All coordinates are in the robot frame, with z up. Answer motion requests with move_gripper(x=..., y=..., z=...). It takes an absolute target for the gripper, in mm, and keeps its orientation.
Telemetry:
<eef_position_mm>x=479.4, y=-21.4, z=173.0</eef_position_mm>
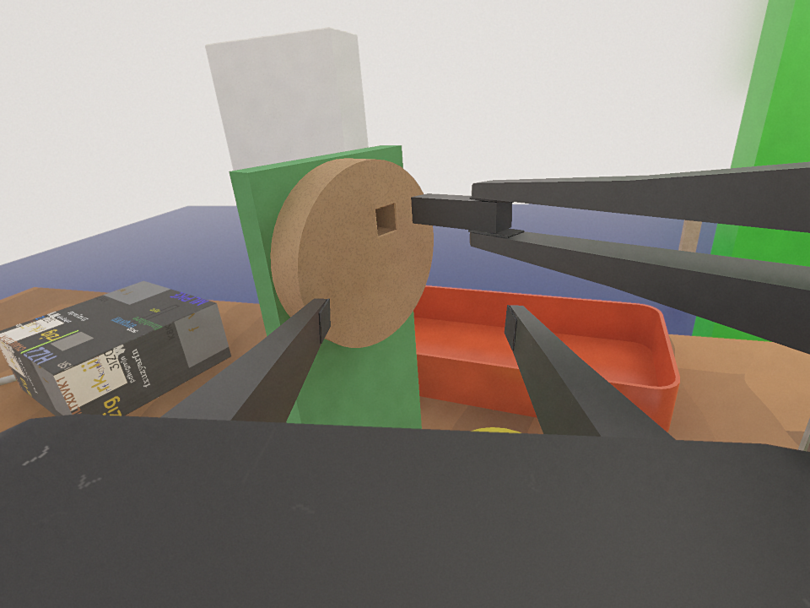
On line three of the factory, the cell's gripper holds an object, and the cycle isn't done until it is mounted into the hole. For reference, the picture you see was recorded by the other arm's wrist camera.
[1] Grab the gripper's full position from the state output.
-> x=479.4, y=-21.4, z=173.0
